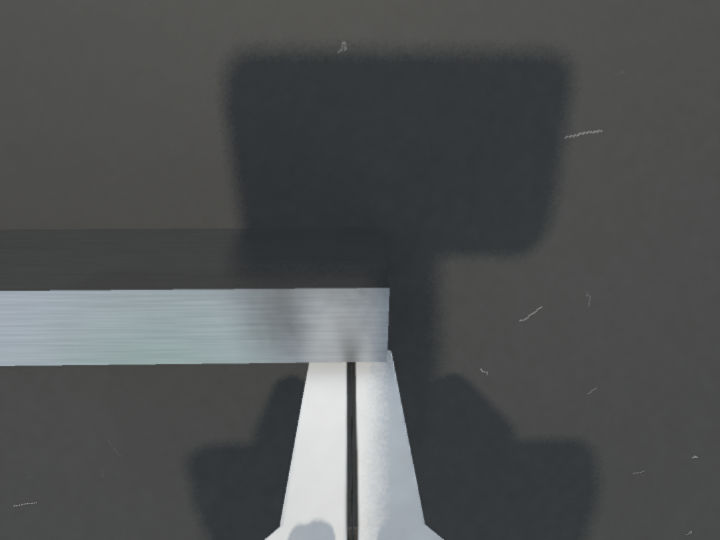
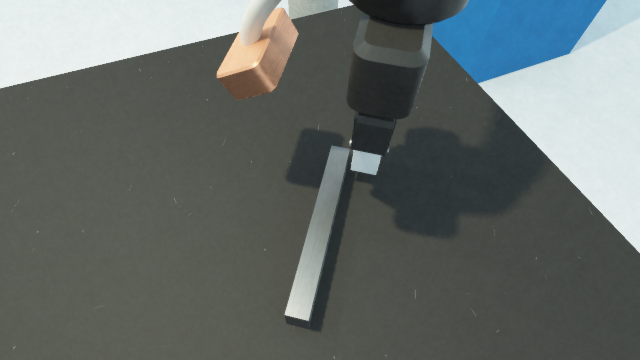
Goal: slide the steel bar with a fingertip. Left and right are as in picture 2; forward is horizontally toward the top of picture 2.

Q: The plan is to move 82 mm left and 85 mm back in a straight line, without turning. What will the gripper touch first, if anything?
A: The steel bar
